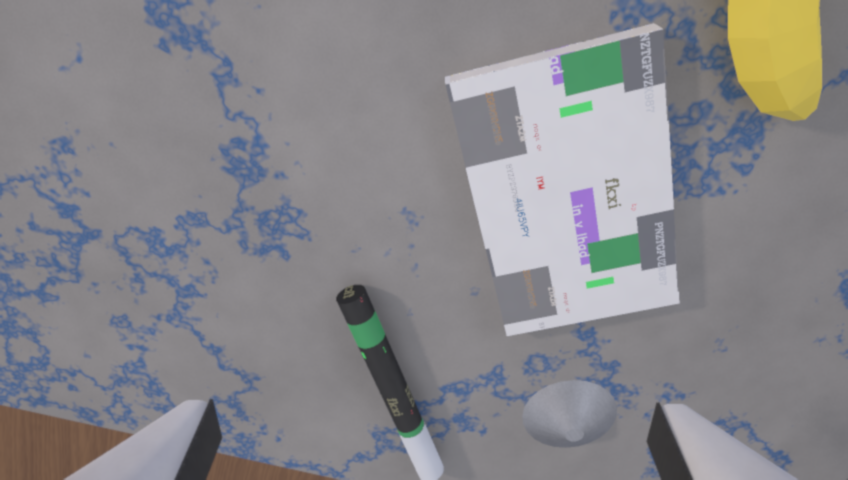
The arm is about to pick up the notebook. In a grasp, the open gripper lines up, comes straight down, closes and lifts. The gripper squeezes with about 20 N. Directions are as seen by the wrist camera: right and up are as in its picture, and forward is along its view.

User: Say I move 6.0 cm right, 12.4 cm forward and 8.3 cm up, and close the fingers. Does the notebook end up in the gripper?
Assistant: Yes.

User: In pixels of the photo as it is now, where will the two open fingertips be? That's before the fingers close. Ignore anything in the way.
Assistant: (448, 150) and (680, 150)

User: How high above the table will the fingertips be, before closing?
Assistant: 0.6 cm
